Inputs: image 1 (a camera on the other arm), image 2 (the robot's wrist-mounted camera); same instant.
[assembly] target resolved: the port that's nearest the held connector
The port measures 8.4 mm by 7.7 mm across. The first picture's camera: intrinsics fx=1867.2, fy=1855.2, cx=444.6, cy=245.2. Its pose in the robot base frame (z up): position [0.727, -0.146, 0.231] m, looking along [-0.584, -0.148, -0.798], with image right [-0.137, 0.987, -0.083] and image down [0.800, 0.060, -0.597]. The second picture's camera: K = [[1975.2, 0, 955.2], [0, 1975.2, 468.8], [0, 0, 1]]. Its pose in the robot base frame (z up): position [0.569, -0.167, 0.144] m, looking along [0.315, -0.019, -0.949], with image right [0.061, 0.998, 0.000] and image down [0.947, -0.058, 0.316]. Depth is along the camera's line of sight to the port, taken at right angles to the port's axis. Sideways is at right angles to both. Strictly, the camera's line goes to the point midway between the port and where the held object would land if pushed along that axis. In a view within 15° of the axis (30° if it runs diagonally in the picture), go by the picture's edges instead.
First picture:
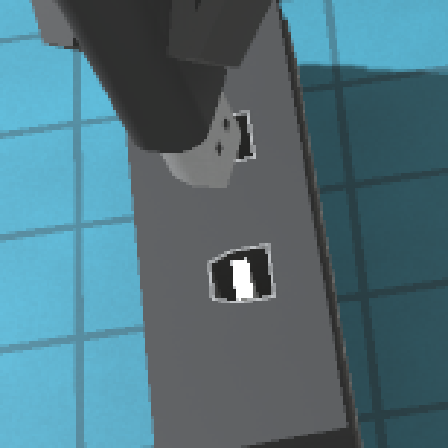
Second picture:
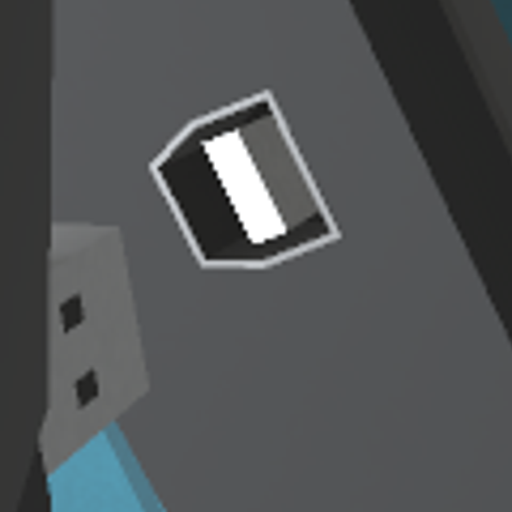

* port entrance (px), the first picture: [241, 275]
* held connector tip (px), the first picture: [207, 160]
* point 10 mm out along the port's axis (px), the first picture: [228, 231]
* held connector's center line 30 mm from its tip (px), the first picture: [132, 9]
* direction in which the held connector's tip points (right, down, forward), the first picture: [0.17, 0.52, 0.84]
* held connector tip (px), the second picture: [60, 305]
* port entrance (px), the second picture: [240, 190]
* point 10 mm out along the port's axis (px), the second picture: [176, 224]
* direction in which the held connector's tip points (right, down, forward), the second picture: [0.06, -0.41, 0.91]
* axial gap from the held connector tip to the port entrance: 0.0256 m
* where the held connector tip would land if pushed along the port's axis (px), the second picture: [247, 202]
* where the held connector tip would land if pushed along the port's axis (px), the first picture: [242, 280]

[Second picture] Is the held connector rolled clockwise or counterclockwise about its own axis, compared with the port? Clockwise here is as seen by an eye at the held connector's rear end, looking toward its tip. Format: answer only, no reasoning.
clockwise

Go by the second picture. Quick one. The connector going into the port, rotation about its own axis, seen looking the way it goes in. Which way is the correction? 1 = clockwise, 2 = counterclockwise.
2

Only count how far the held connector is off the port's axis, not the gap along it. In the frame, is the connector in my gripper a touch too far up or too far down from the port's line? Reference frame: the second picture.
down

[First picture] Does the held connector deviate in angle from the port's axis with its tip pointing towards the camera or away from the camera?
away

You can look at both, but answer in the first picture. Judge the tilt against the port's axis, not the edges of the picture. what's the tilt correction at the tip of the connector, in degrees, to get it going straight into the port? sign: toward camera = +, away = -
+3.4°
